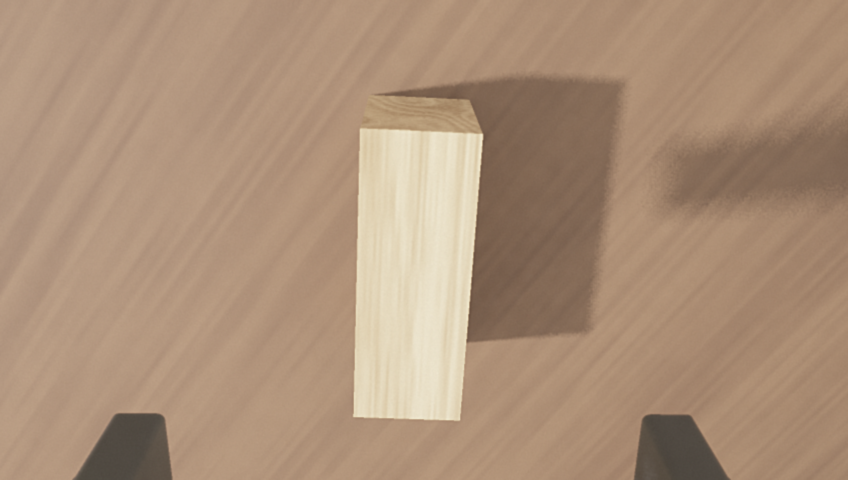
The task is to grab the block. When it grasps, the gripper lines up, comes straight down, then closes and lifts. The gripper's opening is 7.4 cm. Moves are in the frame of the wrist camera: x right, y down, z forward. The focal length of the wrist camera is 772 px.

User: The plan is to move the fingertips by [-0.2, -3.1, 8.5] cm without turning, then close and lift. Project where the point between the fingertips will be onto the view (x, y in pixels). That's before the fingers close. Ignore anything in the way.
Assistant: [406, 258]

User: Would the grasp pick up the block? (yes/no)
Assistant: yes
